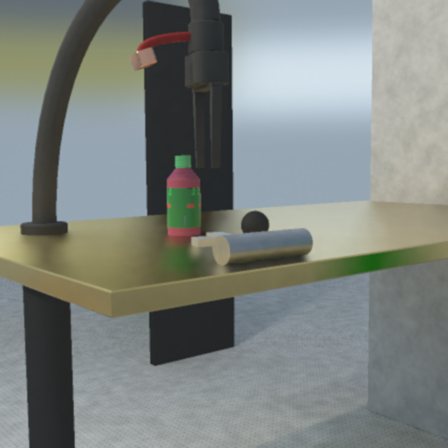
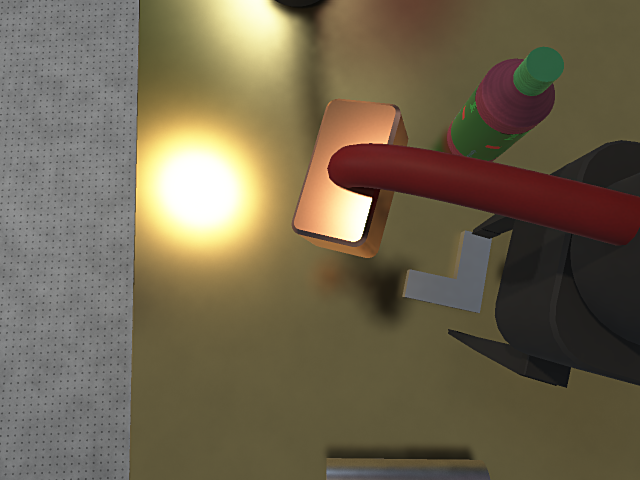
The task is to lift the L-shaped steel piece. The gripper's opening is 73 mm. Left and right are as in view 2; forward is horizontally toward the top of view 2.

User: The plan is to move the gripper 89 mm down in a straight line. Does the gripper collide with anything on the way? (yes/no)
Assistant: no
